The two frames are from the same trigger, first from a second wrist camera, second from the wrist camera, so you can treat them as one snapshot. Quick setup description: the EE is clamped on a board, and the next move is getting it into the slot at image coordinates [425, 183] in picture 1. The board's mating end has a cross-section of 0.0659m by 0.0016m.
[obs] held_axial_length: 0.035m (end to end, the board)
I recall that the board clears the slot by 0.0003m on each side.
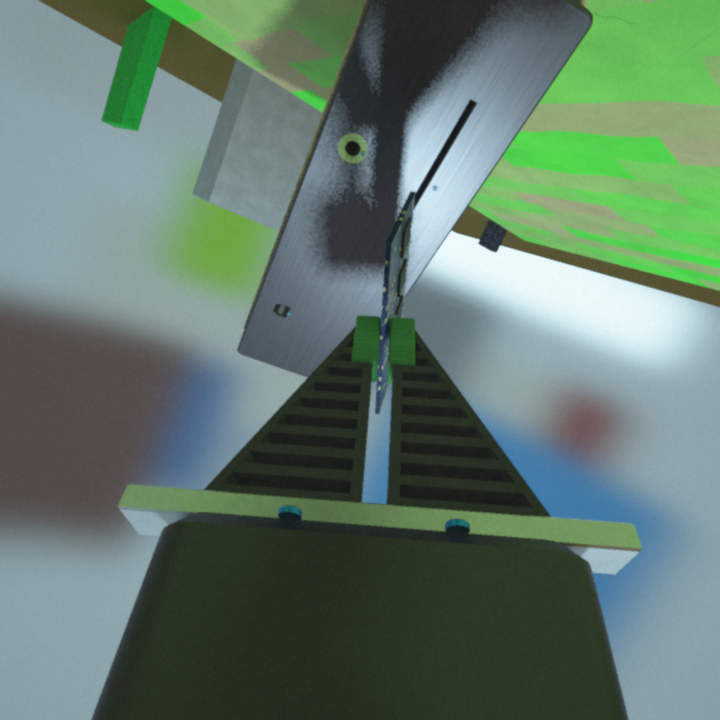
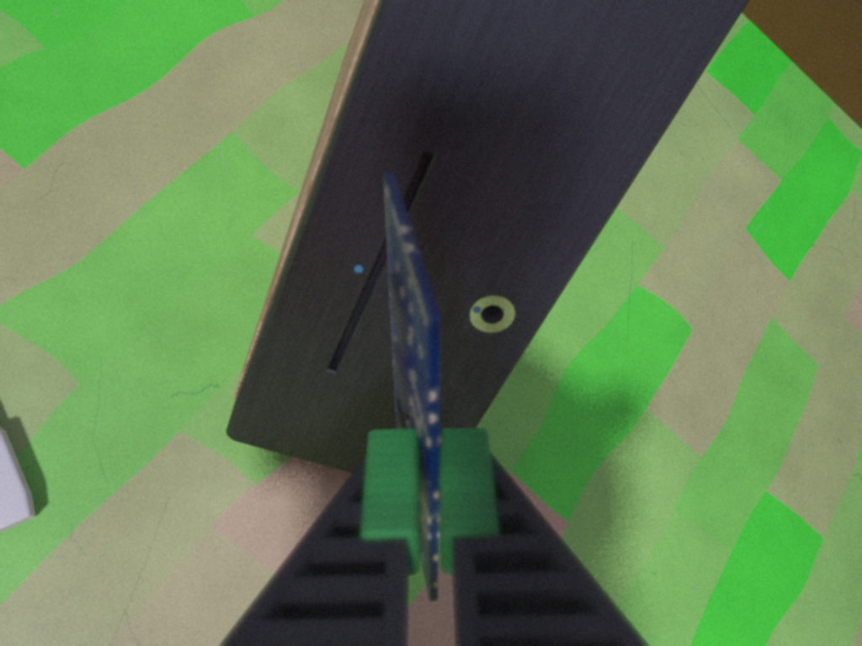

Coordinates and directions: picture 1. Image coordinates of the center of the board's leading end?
(404, 281)

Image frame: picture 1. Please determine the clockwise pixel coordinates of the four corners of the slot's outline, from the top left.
(469, 102), (474, 105), (390, 247), (386, 245)

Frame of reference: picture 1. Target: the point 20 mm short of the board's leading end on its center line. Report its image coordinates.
(392, 313)

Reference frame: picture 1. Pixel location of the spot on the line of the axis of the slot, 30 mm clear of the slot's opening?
(426, 224)

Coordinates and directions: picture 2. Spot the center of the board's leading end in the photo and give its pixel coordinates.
(395, 333)

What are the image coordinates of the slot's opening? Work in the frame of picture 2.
(375, 274)

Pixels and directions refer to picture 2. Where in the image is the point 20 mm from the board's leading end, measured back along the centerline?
(415, 414)

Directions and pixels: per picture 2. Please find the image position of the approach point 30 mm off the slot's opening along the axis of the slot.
(368, 351)

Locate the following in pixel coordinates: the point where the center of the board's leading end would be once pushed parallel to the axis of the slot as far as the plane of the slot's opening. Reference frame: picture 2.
(400, 218)

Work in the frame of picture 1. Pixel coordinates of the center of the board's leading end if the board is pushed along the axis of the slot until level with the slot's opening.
(405, 217)

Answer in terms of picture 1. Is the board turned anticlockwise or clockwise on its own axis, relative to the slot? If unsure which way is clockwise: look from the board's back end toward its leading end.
Anticlockwise

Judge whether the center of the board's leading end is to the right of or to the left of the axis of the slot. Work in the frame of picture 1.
Left

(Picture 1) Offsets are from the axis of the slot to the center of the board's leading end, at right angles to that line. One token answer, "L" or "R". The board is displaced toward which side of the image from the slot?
L

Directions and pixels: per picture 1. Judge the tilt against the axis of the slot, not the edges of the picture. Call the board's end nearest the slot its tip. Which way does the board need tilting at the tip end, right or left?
Left

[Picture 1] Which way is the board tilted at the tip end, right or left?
Right

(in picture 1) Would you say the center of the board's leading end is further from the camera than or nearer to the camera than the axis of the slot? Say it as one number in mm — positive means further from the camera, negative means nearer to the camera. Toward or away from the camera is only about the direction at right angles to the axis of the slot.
14

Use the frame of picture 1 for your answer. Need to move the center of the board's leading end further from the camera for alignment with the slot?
No

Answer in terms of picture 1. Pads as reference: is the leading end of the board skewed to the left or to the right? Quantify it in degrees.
11° right

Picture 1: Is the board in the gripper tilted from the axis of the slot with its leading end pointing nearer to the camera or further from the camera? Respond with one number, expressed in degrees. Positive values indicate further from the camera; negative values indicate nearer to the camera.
6

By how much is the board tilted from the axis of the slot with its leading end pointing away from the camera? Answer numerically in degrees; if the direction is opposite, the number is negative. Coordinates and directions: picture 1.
6
